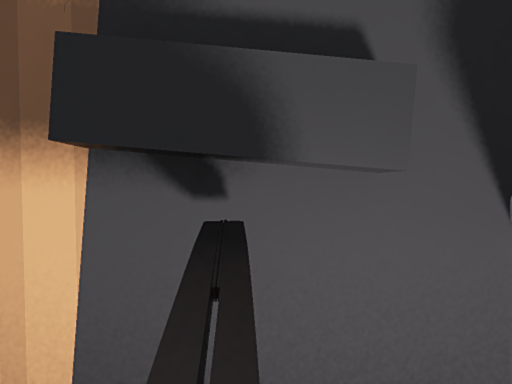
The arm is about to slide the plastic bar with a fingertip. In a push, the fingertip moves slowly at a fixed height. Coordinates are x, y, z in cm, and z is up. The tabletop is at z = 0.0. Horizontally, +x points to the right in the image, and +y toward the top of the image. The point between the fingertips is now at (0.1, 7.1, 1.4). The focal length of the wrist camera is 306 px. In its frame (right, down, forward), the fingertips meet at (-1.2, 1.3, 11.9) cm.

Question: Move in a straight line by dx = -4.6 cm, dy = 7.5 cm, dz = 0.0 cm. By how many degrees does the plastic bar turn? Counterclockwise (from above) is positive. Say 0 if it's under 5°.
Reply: -32

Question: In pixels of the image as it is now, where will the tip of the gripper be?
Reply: (100, 28)
